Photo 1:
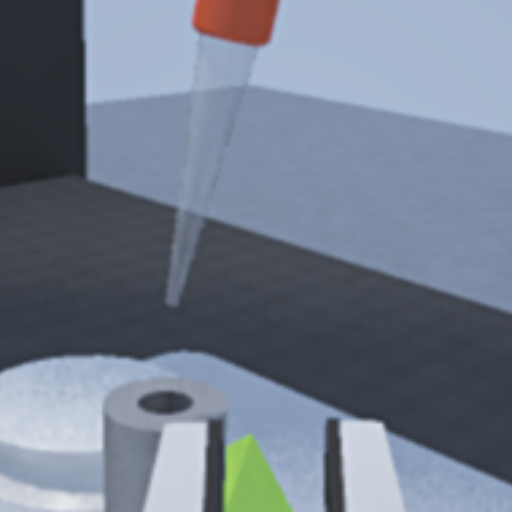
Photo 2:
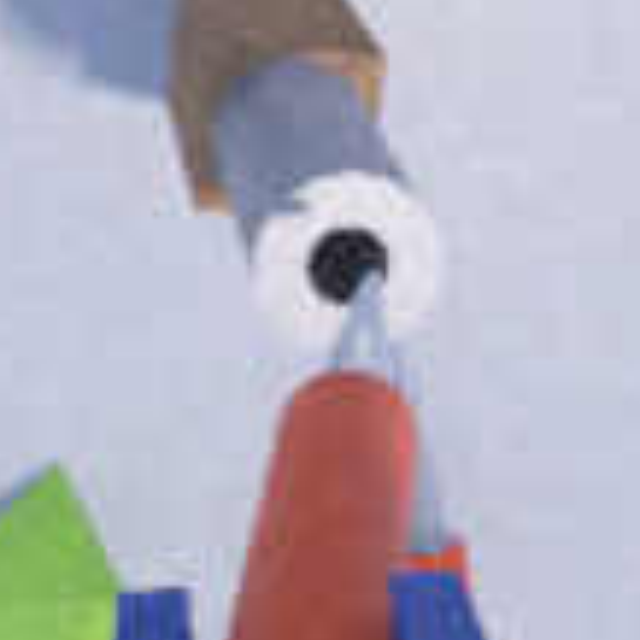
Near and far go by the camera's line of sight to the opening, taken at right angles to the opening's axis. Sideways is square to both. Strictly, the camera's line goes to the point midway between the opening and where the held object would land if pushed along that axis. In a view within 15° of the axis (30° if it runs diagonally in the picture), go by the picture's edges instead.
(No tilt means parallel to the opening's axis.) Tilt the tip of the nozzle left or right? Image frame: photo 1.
Right
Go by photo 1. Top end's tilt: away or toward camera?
away
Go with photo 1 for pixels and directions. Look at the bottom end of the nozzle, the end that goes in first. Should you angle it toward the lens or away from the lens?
away
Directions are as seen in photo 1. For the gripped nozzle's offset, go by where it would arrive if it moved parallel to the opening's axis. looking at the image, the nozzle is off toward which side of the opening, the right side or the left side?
the right side
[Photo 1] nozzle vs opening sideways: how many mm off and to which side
0.9 mm, right
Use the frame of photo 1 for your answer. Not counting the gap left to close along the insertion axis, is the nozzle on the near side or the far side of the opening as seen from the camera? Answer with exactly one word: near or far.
near
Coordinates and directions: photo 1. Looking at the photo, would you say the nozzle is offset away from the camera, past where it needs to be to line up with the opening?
No
